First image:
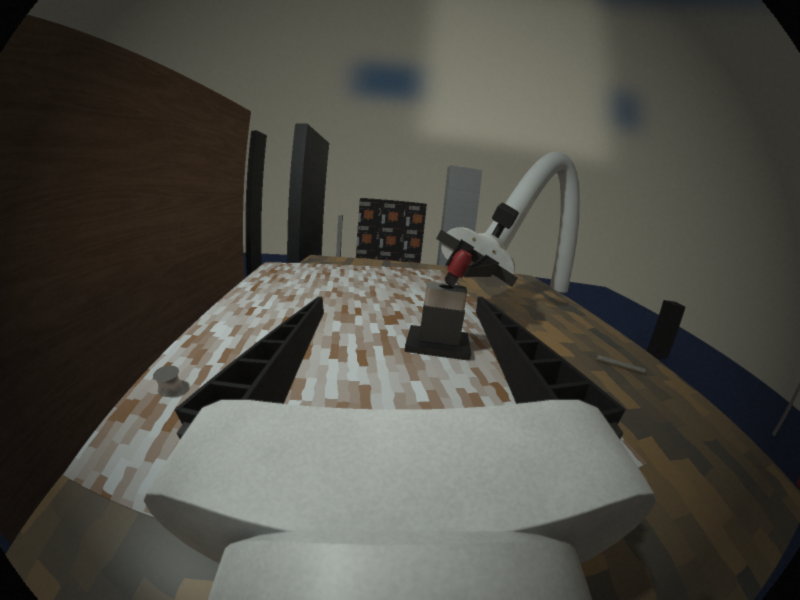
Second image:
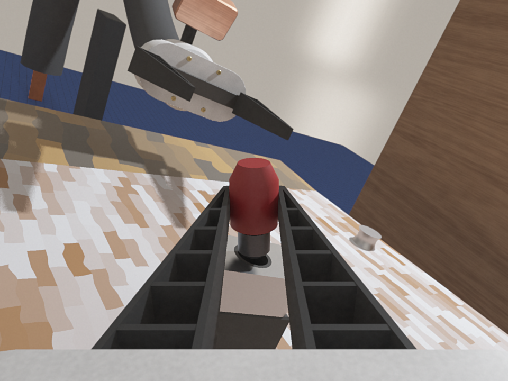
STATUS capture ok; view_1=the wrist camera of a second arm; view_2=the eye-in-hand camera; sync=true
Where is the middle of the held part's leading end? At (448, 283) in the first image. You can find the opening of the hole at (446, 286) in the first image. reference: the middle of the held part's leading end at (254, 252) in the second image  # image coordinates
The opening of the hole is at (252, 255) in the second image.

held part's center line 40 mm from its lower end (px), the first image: (466, 252)
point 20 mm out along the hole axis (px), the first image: (449, 269)
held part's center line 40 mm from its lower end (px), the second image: (254, 163)
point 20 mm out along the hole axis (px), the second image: (270, 216)
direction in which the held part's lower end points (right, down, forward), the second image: [0.00, 0.92, 0.38]
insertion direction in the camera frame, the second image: [-0.36, 0.87, 0.33]
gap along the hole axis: 4 mm
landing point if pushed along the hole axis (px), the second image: (251, 259)
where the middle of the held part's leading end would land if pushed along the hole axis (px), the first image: (448, 286)
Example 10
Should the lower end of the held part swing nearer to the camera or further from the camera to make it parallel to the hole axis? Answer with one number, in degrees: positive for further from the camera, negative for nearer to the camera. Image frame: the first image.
-4
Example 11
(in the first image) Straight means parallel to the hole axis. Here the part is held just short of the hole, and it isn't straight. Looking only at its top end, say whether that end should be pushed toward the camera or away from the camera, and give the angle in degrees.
Away from the camera, 4°
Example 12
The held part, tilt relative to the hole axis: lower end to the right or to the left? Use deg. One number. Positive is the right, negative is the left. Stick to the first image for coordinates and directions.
-21
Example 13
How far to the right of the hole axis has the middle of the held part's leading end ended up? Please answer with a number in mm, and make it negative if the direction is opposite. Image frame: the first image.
2
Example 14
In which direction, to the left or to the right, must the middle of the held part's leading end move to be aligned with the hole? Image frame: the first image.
left
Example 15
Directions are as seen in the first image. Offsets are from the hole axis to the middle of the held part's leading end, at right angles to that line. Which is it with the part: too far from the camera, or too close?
Too far from the camera, 3 mm.
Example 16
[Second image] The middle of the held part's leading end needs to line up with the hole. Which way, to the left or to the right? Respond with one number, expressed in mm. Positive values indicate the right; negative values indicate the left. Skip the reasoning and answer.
0
